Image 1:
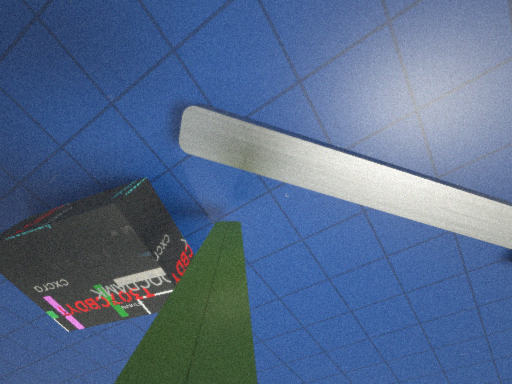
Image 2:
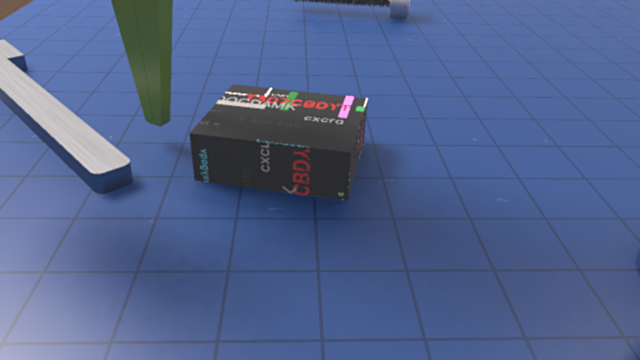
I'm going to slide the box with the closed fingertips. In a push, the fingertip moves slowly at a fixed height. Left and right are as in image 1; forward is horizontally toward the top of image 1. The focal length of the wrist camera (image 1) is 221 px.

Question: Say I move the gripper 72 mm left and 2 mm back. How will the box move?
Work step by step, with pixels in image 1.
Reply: The push goes from (229, 225) to (97, 226).
In image 1, it goes mostly left.
The center of mass is at (104, 259).
The push's line passes above the center of mass.
Pushing left, above the center of mass, turns it counterclockwise.
Answer: It slides, and turns counterclockwise by about 25° (seen from above).
